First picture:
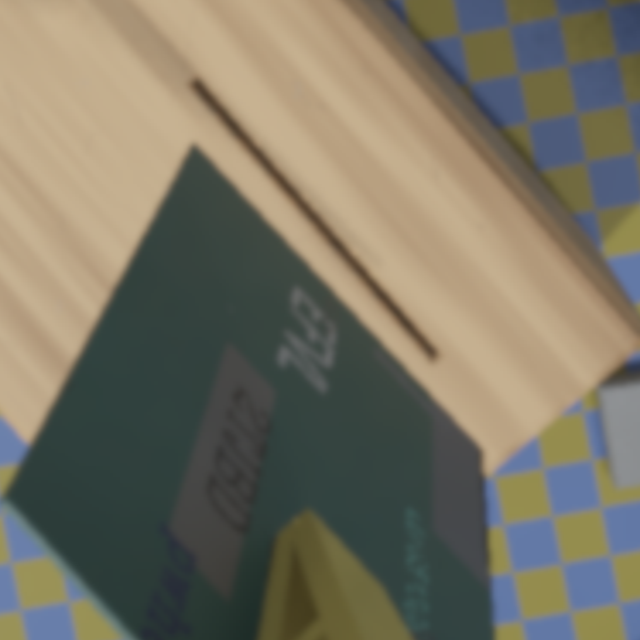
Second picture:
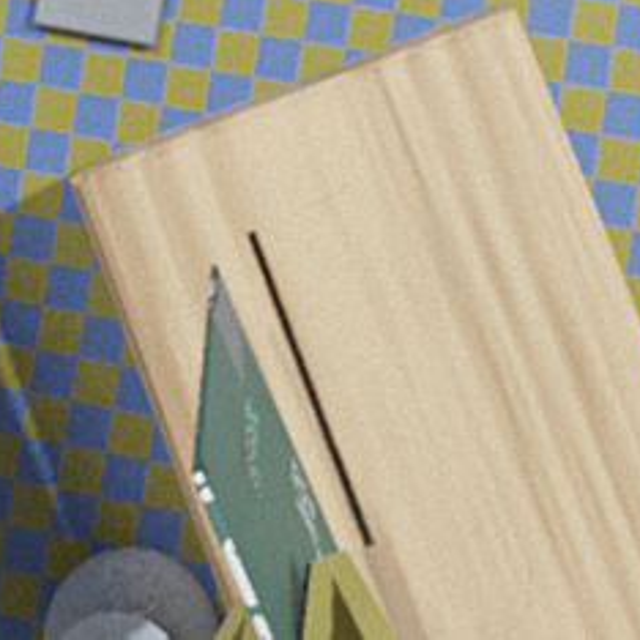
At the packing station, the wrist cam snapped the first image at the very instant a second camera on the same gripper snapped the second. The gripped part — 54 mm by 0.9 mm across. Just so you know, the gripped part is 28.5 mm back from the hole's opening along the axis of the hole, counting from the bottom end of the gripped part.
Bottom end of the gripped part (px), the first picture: (335,295)
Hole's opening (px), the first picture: (315,219)
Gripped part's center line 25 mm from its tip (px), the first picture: (321,385)
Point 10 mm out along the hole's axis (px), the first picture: (316,241)
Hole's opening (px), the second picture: (308,388)
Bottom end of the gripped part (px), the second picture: (287,436)
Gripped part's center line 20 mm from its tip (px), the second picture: (293,486)
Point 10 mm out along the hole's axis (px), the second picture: (305,407)
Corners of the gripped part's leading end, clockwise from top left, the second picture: (214,274), (220,271), (361,600), (355,603)
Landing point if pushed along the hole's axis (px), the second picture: (298,378)
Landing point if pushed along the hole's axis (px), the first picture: (329,226)

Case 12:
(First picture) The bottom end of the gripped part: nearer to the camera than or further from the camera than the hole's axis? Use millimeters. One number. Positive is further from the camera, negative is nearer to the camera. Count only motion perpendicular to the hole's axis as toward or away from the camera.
1.1

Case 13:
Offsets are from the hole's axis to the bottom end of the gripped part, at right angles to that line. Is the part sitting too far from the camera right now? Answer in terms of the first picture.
Yes

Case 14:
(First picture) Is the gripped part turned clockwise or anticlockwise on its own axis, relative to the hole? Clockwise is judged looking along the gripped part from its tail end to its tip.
Anticlockwise

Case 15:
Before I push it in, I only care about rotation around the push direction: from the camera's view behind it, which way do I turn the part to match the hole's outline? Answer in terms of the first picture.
Clockwise

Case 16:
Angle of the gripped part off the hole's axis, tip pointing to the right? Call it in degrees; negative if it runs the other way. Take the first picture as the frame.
6

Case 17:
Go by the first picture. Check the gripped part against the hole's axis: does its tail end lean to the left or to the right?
Left

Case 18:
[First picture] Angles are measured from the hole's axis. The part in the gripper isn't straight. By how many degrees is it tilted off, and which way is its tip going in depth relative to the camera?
2°, tip toward the camera

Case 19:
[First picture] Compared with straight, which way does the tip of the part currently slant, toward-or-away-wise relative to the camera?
Toward the camera
